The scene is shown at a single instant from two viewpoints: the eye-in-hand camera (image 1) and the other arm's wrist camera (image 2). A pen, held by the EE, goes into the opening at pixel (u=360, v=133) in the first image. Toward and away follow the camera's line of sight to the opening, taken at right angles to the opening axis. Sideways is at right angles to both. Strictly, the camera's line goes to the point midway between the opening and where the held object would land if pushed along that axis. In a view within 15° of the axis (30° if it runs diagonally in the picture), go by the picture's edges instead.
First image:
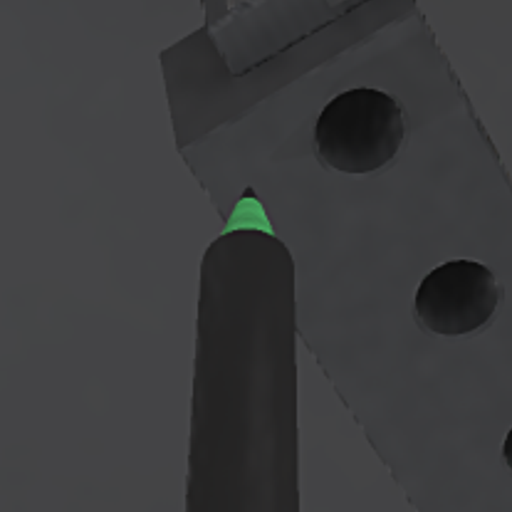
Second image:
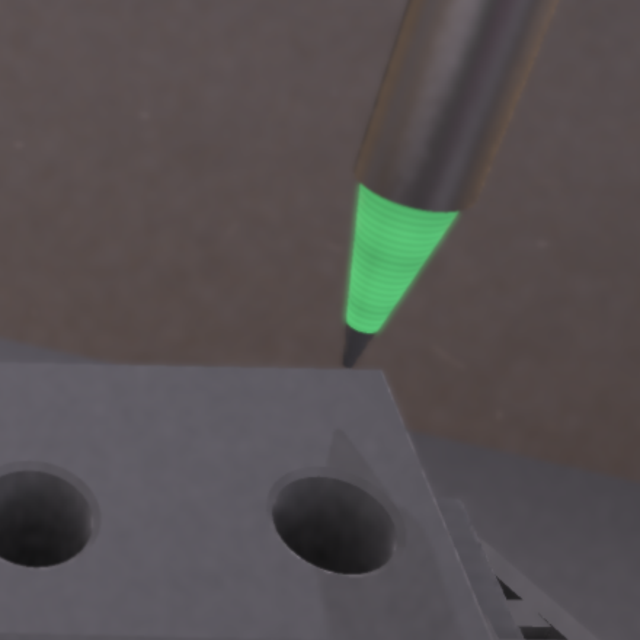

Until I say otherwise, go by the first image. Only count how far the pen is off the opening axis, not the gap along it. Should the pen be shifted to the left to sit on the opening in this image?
No
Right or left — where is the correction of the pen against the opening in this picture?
Right
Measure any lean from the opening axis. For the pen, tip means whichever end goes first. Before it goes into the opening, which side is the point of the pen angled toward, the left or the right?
It's angled toward the right.
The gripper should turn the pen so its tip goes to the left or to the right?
So the tip goes to the left.
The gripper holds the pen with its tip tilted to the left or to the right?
The tip is tilted to the right.
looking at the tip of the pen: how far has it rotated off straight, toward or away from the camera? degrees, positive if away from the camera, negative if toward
+2.5°
